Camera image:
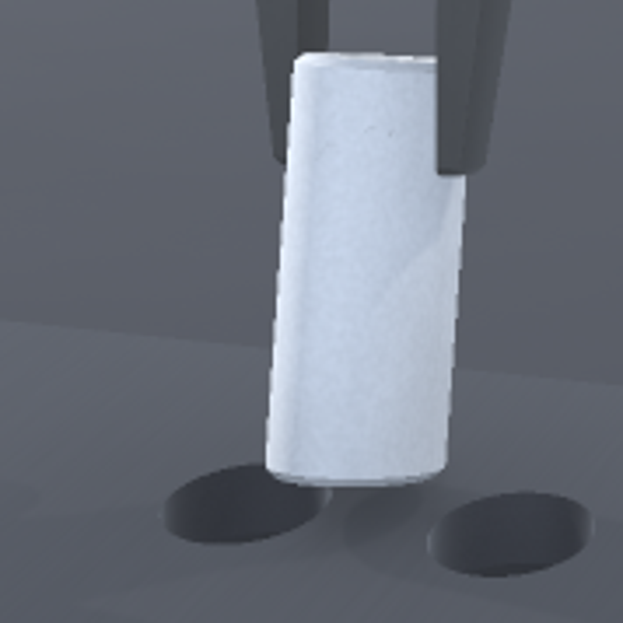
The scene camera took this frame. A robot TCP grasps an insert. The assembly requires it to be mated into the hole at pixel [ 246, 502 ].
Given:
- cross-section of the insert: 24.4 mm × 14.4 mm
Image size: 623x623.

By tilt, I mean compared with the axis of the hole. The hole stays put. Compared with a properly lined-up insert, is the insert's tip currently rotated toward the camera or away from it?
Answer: The tip is rotated 11.0° toward the camera.

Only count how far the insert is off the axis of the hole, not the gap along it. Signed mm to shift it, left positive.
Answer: 10.3 mm

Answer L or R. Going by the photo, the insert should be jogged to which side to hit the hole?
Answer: L

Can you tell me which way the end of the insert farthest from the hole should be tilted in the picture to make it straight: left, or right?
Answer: Left

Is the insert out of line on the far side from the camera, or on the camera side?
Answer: On the camera side, 2.5 mm.

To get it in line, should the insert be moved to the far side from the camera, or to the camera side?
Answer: To the far side from the camera, 2.5 mm.

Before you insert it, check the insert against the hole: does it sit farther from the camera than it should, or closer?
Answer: Closer
